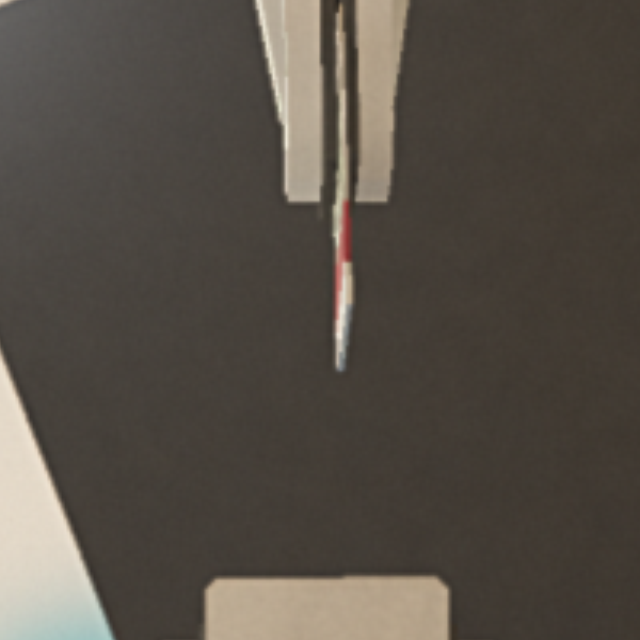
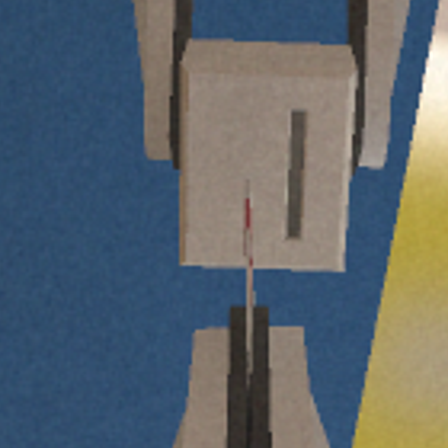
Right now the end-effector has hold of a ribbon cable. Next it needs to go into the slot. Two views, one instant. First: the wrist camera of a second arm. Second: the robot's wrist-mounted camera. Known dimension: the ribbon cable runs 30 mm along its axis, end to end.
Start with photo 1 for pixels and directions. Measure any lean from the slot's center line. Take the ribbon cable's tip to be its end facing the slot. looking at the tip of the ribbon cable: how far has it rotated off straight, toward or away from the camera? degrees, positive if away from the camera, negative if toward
-13°

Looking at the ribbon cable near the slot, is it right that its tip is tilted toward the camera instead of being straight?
Yes

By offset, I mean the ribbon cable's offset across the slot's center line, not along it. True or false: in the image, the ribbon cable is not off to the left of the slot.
True

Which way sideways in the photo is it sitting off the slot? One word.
right
